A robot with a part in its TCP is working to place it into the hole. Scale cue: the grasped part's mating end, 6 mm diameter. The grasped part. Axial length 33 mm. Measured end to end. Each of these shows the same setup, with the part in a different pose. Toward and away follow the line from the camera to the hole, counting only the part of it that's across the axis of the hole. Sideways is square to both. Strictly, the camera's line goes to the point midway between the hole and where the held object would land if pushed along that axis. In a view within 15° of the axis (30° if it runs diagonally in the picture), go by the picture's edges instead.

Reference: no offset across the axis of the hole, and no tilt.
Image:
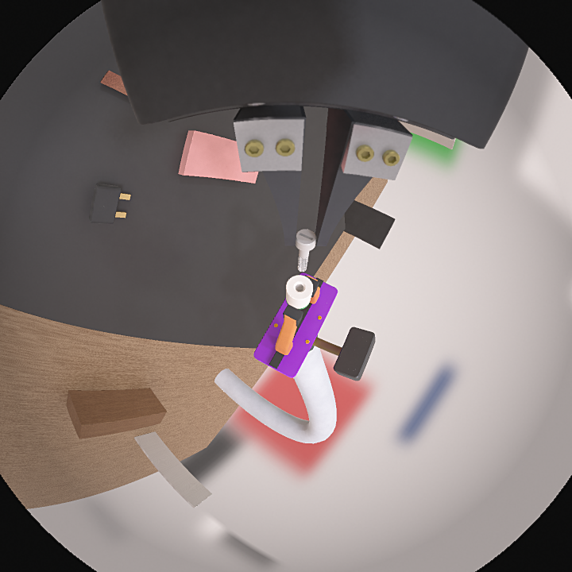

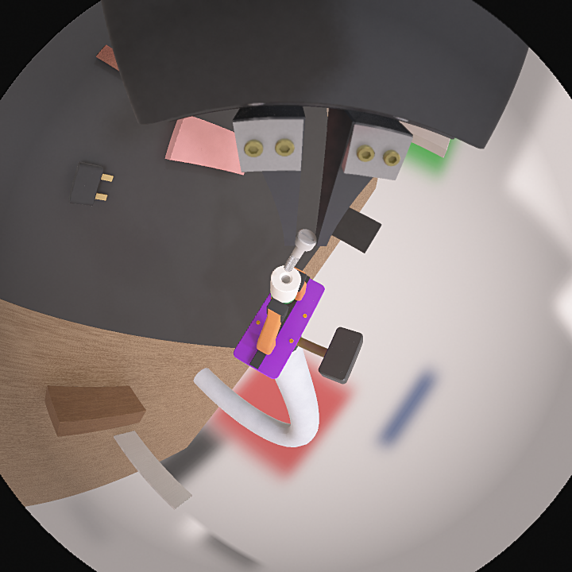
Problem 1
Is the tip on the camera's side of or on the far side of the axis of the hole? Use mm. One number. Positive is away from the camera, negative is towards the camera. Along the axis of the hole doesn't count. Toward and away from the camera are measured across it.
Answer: 0.0

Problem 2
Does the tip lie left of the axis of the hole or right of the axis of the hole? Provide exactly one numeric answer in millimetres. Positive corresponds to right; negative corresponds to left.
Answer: 0.0

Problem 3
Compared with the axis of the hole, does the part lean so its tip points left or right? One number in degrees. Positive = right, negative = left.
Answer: -13

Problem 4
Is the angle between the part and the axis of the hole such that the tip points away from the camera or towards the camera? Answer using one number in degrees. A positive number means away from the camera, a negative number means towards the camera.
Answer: -3
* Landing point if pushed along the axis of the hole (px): (286, 278)

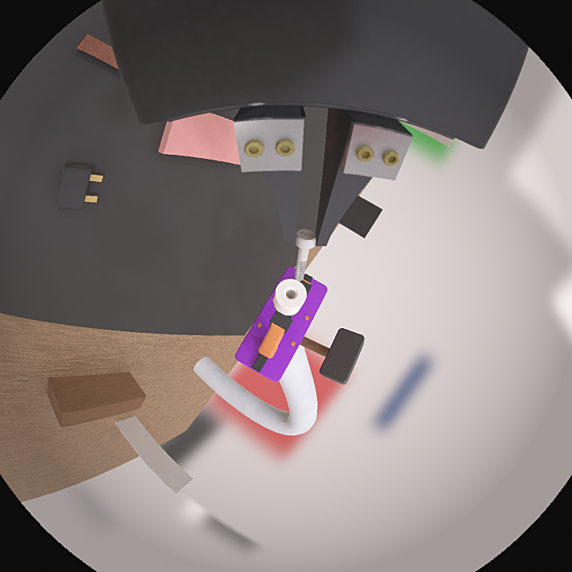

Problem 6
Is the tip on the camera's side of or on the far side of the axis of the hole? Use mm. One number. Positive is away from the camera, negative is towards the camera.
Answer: 7.6

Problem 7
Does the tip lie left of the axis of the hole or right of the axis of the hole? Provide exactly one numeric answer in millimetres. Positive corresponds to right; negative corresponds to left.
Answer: 1.1

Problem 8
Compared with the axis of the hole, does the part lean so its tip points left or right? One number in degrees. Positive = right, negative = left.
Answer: 8

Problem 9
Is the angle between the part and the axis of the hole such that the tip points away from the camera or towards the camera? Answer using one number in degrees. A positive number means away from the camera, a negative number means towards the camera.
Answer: -19
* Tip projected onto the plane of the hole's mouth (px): (296, 284)

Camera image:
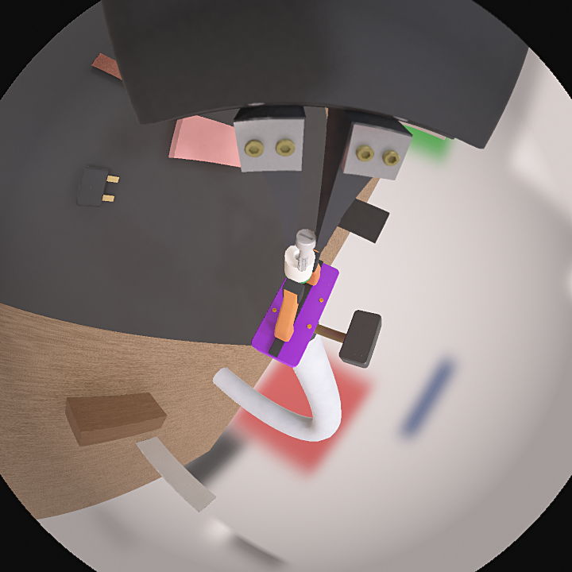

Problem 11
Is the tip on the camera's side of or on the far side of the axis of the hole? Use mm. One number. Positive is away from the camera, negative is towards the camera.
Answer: -11.5

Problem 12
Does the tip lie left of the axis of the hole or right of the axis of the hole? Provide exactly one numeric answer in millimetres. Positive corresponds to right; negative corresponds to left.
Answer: 2.5

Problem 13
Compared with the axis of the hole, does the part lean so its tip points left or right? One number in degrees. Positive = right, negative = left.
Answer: 0

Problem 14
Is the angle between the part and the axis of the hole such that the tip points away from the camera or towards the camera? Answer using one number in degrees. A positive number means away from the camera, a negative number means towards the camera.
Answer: 0
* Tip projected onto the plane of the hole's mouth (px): (301, 270)

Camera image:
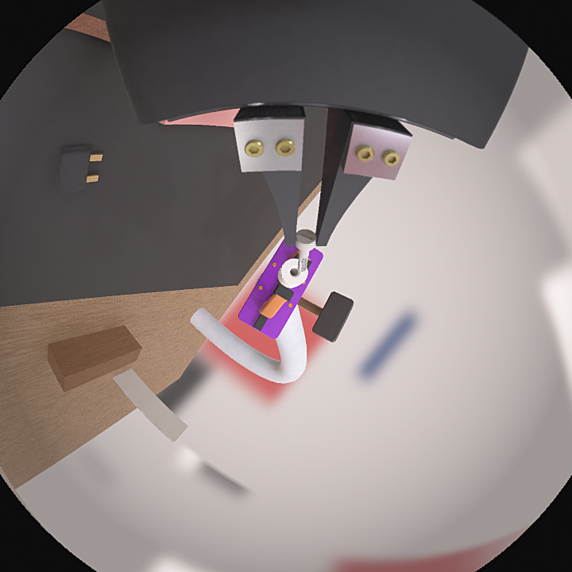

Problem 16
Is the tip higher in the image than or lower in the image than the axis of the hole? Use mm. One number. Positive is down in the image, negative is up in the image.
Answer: 2.0

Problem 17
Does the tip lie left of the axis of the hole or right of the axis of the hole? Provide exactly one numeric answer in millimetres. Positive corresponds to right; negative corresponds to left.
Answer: 0.1

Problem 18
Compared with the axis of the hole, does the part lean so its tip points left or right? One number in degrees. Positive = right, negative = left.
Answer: 8

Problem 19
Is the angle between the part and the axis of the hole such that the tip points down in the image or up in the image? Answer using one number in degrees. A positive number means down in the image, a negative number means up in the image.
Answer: 19
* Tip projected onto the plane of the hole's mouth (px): (294, 274)
